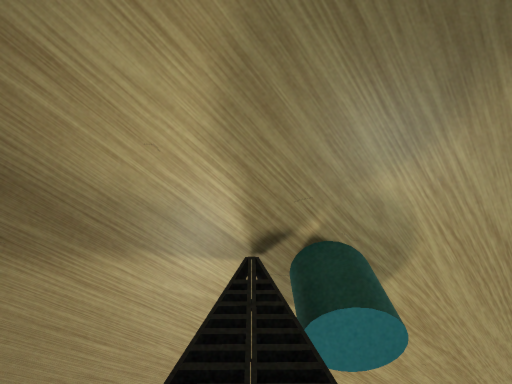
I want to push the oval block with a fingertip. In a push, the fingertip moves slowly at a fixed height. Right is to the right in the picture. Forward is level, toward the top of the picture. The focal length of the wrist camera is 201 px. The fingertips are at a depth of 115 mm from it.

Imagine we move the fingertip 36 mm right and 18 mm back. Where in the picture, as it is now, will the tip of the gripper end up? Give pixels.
[309, 283]

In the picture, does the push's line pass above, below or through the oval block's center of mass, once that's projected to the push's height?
Through it

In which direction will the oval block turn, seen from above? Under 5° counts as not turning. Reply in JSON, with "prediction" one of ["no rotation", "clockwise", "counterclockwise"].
{"prediction": "no rotation"}
